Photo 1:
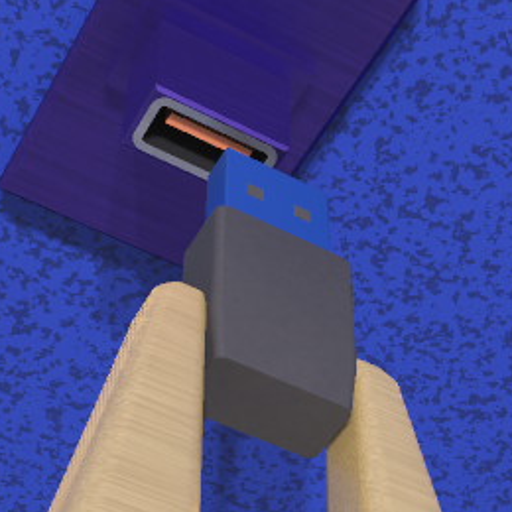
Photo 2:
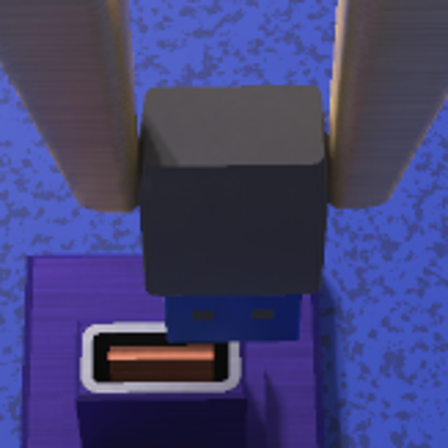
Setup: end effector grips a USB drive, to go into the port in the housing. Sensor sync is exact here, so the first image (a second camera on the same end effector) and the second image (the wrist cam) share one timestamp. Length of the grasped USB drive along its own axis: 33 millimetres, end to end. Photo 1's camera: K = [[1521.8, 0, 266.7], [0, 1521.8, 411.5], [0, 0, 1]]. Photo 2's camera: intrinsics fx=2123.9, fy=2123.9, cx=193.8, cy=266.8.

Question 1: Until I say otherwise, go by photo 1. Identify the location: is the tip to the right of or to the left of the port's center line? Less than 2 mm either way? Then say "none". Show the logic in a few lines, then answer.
Tip at [267, 185], port at [205, 147]
Gap along the axis ≈ 4.0 mm
Pushed straight in, it lands at [267, 162]
Its miss has a component of 63.1 px to the right
Scale that way ≈ 9.54 px/mm
Offset = 63.1 / 9.54 = 6.6 mm
So: right

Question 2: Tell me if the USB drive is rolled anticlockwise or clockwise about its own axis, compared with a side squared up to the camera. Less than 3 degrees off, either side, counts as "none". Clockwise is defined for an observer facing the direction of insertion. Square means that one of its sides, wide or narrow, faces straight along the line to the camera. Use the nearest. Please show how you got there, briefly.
Across its tip, its midline runs from [216, 161] to [317, 208]
Square to the camera, that would run from [209, 184] to [325, 185]
So it's rolled about 29° clockwise
So: clockwise

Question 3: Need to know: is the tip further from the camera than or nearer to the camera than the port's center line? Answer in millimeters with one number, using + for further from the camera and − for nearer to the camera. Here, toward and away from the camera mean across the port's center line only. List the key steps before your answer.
Photo 1: tip at [267, 185], port at [205, 147]
Photo 2: tip at [232, 321], port at [160, 357]
Let g be the gap along the axis, d the offset away from photo 1's camera, and s the offset to the right in photo 1
s ≈ 6.6 mm
In photo 1 it looks 3.4 mm out along the axis: 0.57 g + 0.82 d - 0.03 s = 3.4
In photo 2 it looks 2.9 mm out along the axis: 0.44 g - 0.82 d + 0.37 s = 2.9
Solving: g = 4.0 mm, d = 1.6 mm
So: 1.6
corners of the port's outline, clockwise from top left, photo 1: [162, 103], [269, 154], [246, 189], [140, 140]
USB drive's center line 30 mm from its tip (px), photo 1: [267, 384]
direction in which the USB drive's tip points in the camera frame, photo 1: [0.00, -0.70, 0.71]
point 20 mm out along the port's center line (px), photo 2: [154, 252]
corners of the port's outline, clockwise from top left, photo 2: [92, 333], [228, 331], [229, 381], [91, 383]
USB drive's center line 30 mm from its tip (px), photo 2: [233, 146]
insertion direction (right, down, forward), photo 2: [0.01, 0.48, 0.88]
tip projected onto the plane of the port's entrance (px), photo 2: [232, 340]
